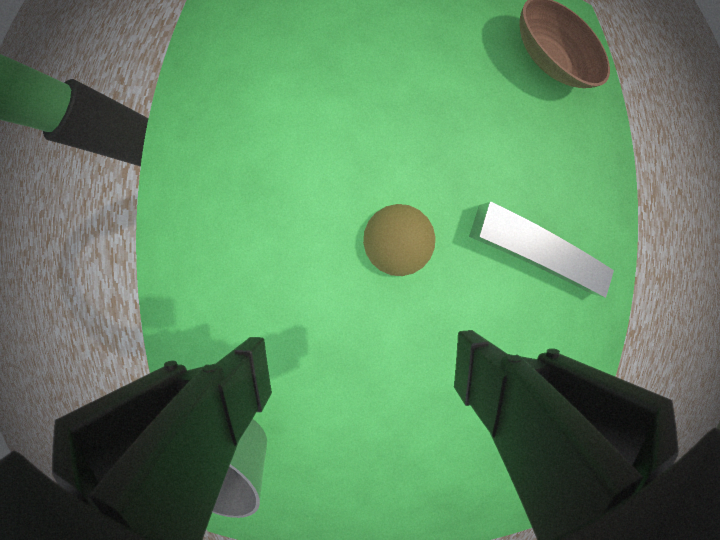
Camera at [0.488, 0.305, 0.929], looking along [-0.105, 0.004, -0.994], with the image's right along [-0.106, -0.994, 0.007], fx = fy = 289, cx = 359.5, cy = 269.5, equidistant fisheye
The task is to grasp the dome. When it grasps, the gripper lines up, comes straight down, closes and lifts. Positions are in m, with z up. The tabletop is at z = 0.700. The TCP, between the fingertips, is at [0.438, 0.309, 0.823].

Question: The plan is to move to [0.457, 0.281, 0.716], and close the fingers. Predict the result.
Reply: It slips out of the fingers as they lift.
